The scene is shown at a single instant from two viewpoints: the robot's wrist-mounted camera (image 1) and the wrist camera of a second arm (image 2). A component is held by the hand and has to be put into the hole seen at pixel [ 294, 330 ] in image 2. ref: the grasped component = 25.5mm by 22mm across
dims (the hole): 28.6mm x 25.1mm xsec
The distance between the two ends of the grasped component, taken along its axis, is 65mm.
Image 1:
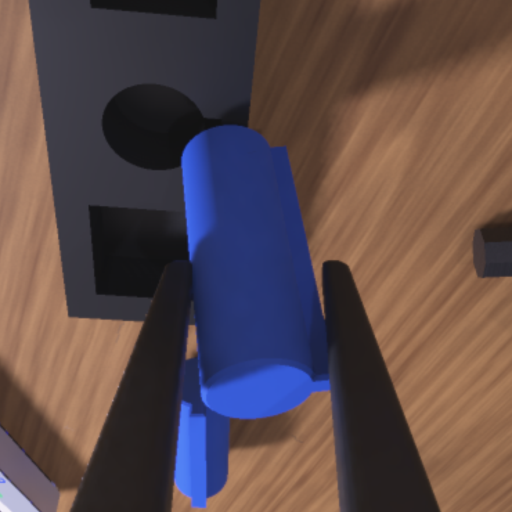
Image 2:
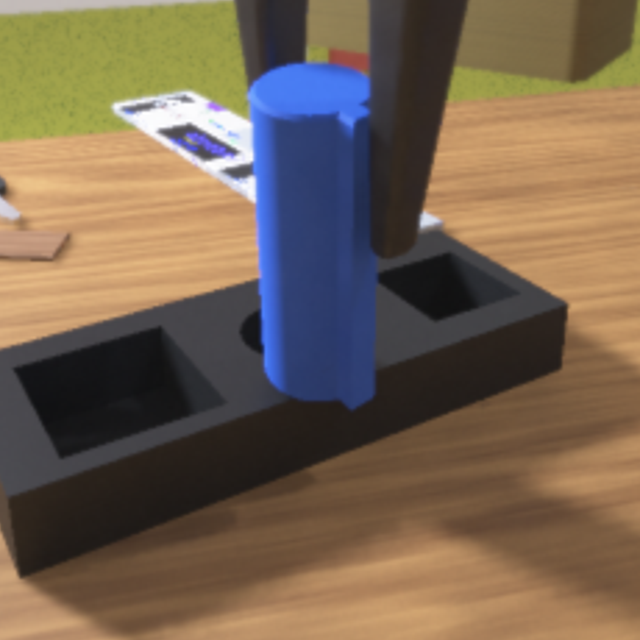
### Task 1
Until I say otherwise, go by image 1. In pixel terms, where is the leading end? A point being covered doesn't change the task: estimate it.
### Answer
[226, 157]

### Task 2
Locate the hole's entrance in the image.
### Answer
[154, 129]

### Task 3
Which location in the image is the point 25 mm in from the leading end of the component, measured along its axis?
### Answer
[237, 234]

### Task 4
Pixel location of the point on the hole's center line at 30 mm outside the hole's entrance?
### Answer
[138, 209]

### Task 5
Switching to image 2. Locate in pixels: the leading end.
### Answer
[317, 365]

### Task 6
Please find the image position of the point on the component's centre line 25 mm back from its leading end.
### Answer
[315, 270]

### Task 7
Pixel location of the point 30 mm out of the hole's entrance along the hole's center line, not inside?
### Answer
[293, 210]

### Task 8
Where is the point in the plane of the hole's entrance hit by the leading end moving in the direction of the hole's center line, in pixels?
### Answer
[317, 375]

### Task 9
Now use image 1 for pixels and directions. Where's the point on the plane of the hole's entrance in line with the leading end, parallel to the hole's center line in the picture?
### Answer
[226, 151]

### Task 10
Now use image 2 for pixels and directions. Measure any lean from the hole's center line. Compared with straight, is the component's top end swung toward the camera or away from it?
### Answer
The top end is swung toward the camera.

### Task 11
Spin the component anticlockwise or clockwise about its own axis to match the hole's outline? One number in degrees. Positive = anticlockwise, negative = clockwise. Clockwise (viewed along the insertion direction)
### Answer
-5.5

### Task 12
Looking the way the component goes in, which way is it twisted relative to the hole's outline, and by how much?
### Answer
Counterclockwise, 5.5°

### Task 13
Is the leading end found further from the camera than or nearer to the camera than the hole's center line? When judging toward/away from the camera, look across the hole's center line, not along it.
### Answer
nearer

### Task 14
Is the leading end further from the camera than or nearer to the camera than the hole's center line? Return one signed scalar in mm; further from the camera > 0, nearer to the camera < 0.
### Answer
-17.9

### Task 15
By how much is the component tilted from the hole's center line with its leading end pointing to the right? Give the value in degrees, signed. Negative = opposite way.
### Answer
1.1

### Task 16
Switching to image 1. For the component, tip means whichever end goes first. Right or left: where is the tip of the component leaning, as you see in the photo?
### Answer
left

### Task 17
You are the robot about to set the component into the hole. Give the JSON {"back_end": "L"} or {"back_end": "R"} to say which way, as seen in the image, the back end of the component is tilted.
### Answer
{"back_end": "R"}
